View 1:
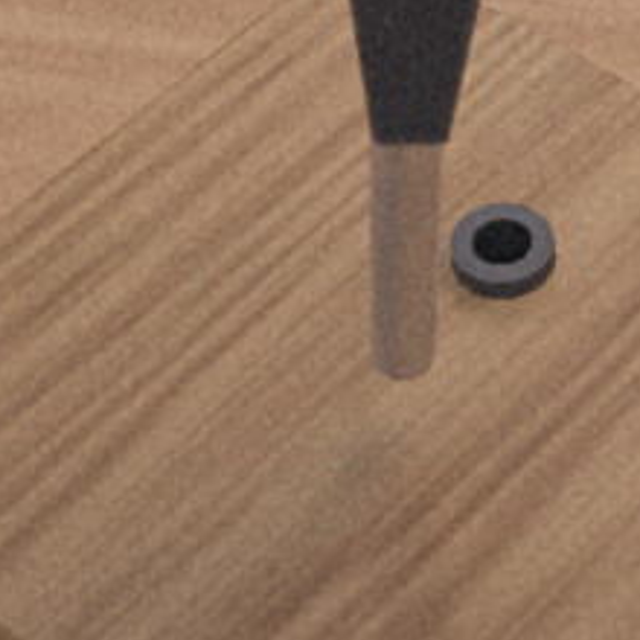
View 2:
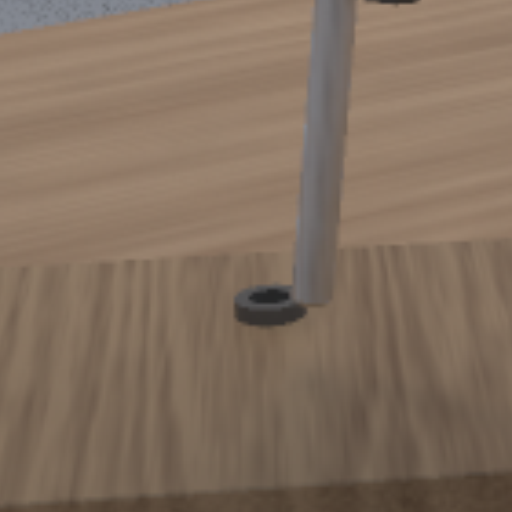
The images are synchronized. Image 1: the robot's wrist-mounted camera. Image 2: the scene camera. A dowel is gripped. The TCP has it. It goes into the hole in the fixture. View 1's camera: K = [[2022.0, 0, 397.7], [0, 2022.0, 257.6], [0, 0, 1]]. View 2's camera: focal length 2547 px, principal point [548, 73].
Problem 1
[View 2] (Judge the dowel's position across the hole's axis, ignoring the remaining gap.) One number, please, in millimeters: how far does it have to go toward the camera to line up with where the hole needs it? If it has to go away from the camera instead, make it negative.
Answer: -18.7 mm

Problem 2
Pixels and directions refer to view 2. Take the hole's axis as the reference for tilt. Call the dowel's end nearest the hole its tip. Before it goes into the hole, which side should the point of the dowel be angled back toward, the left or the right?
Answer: It should be angled back toward the right.

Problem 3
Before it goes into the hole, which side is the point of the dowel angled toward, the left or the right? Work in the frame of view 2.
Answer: It's angled toward the left.

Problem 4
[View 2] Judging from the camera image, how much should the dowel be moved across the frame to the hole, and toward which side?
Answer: 5.5 mm toward the left

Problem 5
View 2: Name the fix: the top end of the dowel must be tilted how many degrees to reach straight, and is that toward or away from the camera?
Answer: 2 degrees toward the camera

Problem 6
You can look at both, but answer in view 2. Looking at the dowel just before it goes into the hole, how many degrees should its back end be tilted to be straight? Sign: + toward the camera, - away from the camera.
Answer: +2°
